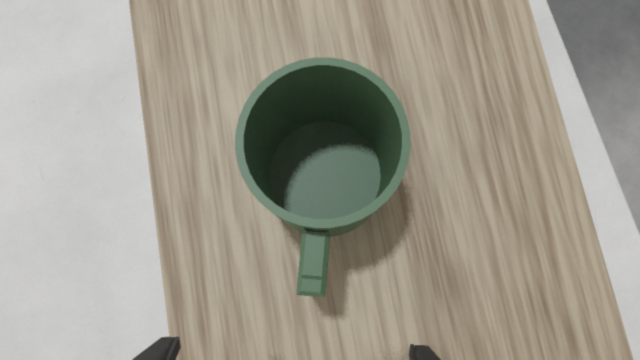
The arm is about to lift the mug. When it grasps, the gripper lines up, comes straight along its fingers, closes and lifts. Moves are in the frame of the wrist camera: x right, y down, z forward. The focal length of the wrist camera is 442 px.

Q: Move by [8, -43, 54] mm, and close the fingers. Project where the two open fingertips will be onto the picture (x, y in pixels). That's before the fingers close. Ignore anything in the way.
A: [239, 191] and [401, 195]

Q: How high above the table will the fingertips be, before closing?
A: 76 mm

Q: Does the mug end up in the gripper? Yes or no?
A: No
